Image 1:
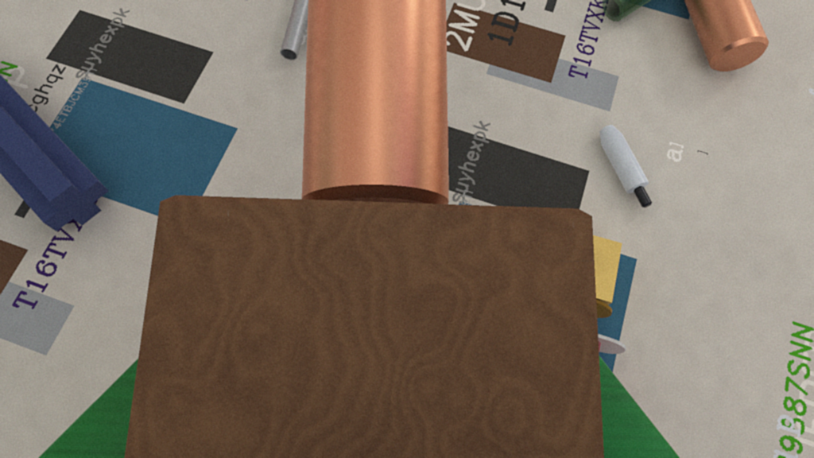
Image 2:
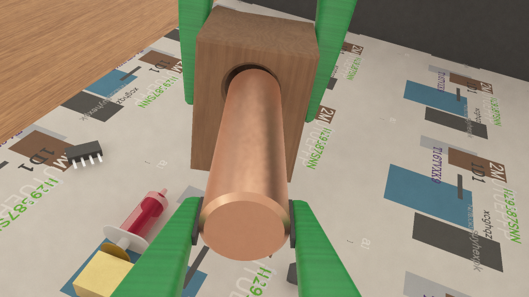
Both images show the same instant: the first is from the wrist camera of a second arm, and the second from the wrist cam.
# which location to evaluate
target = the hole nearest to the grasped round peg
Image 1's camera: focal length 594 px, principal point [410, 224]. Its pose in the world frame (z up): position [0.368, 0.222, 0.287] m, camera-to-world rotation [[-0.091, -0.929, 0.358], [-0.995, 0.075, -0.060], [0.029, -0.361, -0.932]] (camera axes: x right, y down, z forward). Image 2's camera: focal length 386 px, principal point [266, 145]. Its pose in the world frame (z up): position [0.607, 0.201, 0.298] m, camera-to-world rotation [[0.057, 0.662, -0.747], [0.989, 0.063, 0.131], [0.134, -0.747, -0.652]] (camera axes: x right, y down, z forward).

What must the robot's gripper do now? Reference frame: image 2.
Tilt the grasped round peg's tail end 4 deg away from the camera, pivoting on its tip. Move the grasped round peg 2.3 mm left and 1.7 mm away from the camera. Then slide it straight in.
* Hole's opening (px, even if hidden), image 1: [385, 236]
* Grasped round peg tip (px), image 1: [375, 212]
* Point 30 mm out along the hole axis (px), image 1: [391, 105]
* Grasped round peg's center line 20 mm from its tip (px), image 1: [376, 121]
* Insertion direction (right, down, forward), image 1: [-0.03, 0.97, -0.25]
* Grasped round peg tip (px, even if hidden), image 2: [254, 92]
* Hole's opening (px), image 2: [250, 90]
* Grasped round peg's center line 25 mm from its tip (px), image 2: [253, 110]
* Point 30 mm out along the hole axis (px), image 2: [246, 115]
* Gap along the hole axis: 4.8 mm
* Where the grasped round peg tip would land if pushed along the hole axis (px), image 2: [255, 89]
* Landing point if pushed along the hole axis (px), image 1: [374, 234]
